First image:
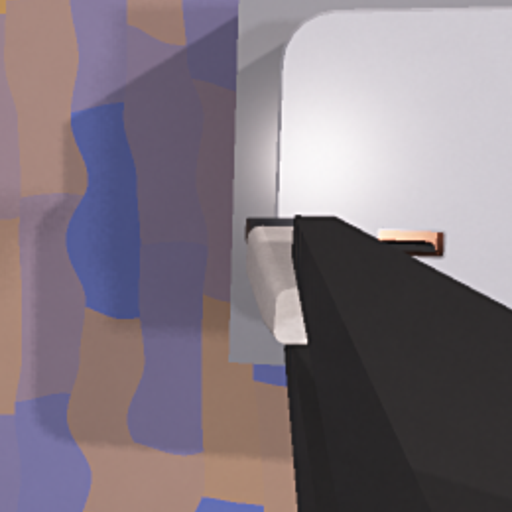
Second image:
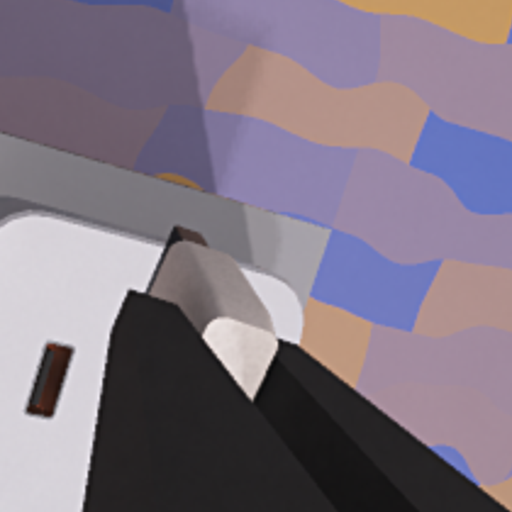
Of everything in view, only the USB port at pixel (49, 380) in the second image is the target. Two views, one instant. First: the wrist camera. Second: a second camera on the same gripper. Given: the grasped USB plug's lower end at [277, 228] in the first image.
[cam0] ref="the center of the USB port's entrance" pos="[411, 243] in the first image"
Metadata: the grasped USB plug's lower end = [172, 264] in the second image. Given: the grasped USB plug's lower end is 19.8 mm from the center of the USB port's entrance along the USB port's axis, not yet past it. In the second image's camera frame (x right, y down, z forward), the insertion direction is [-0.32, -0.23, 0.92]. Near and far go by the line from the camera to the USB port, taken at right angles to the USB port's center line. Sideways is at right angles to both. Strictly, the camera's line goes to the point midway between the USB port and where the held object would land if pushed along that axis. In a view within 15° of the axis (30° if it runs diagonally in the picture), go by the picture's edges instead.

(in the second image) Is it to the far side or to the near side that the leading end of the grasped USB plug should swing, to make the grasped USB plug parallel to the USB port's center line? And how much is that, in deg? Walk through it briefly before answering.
Leading end at [172, 264]
30 mm back along its center line: [212, 344]
If it were straight, that would be at [288, 315]
The difference has a component of 40.5 px to the near side
At about 6.51 px/mm, that's 40.5 / 6.51 = 6.2 mm
Its rear end leans asin(6.2 / 30) = 12° that way, so its leading end points to the far side
Final answer: Near side, 12 deg
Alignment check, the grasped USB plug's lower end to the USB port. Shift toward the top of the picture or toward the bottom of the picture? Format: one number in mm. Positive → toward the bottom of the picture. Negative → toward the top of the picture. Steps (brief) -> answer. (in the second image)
Leading end at [172, 264], USB port at [49, 380]
Gap along the axis ≈ 19.8 mm
Pushed straight in, it lands at [113, 238]
Its miss has a component of 154.9 px toward the top of the picture
Scale that way ≈ 5.98 px/mm
Offset = 154.9 / 5.98 = 25.9 mm
Final answer: +25.9
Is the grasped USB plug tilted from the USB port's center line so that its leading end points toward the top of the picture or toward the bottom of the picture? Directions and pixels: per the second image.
Up
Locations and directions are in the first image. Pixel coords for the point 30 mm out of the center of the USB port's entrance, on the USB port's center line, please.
[428, 258]
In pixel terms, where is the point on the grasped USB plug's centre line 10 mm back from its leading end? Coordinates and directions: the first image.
[286, 248]
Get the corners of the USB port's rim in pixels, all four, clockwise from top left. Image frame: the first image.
[379, 230], [444, 232], [443, 257], [378, 255]
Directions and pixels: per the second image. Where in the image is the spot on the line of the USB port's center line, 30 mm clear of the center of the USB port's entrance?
[131, 444]
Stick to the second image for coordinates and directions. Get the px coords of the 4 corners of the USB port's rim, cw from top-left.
[47, 342], [73, 348], [51, 417], [25, 412]
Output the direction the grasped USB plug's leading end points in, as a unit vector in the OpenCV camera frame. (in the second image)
[0.01, -0.35, 0.93]
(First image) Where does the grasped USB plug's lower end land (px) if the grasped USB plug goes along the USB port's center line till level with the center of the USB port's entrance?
[281, 222]
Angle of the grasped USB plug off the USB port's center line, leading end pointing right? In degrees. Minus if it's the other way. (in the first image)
-12
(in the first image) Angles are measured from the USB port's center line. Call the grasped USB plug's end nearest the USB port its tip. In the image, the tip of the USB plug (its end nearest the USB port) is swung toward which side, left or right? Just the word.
left
